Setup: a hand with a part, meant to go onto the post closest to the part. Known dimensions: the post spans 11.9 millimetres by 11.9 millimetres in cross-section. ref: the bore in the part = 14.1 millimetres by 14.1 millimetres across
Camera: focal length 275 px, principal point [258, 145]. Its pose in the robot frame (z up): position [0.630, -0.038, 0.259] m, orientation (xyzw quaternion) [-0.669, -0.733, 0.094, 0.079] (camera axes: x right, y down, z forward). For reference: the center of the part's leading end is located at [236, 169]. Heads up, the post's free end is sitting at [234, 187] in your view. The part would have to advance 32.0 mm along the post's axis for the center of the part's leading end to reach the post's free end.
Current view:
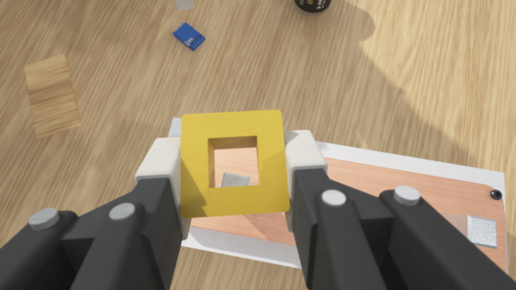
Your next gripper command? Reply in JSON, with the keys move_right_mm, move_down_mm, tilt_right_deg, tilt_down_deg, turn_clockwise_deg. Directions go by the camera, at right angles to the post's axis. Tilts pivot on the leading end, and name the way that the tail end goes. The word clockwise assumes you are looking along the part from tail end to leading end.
{"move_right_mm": -3.7, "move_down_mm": 2.8, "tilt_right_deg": -2, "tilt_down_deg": 0, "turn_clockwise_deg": 14}
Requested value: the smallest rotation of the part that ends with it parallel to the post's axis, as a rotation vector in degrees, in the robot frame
[2, 0, 0]
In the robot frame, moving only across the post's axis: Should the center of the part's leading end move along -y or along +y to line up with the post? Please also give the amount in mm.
-y, 3.4 mm
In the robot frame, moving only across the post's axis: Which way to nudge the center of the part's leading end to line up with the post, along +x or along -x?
+x
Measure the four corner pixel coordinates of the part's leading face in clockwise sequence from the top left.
[191, 129], [276, 124], [284, 212], [191, 218]
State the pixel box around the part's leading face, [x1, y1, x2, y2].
[191, 124, 284, 218]
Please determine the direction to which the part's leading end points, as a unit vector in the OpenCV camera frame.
[-0.02, 0.25, 0.97]
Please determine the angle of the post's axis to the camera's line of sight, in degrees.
7.7 deg
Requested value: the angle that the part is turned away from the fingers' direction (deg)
42.9 deg
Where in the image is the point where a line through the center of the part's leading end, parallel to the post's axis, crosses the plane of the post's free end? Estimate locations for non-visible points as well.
[242, 180]
